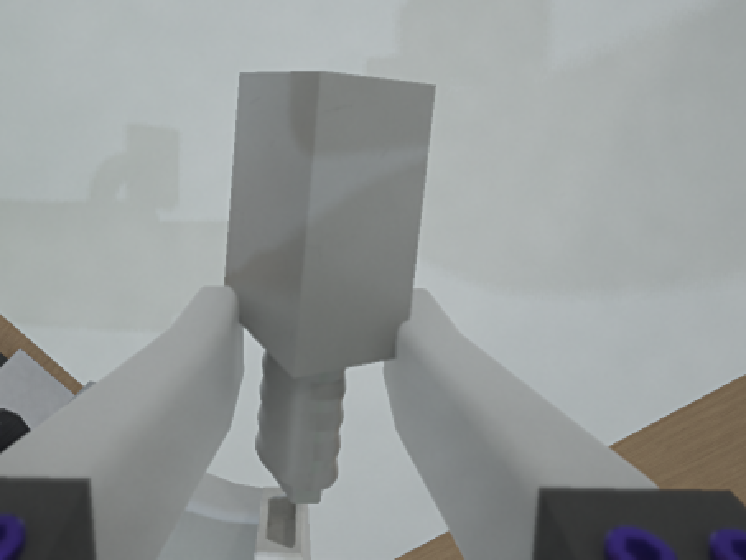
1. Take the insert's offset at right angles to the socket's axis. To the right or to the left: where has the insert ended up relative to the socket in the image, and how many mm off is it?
To the right, 2 mm
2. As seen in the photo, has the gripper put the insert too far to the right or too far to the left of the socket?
It has put it too far to the right.
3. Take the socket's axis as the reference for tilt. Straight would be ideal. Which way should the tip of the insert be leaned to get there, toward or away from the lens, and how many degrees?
Away from the lens, 3°
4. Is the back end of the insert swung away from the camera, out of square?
Yes
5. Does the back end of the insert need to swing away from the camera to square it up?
No
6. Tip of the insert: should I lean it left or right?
Right.
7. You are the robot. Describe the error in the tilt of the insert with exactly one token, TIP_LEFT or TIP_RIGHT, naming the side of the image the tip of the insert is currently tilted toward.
TIP_LEFT
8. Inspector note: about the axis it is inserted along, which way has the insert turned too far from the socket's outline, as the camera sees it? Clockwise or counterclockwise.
counterclockwise
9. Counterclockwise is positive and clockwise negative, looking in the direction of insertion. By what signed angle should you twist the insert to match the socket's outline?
-30°
